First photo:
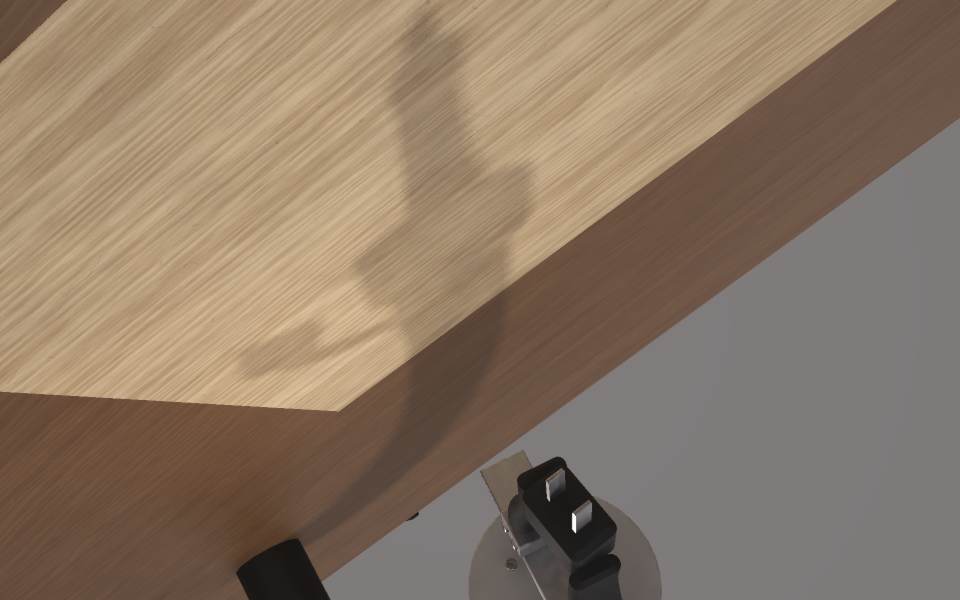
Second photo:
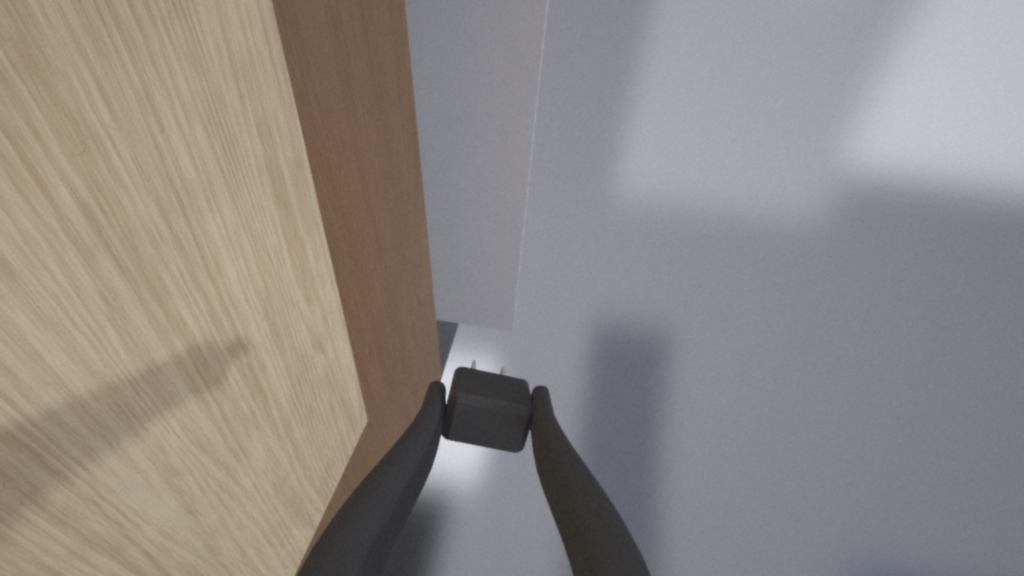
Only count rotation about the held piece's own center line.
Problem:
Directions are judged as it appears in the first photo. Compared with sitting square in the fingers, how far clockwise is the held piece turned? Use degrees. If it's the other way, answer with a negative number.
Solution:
-11

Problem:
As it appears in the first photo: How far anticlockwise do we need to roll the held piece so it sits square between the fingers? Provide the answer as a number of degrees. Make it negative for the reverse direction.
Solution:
-11

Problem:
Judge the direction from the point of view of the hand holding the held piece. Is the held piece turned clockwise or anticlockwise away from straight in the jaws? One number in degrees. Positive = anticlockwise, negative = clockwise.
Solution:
-11

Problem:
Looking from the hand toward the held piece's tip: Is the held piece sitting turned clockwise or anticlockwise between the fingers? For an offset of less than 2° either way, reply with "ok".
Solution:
Clockwise
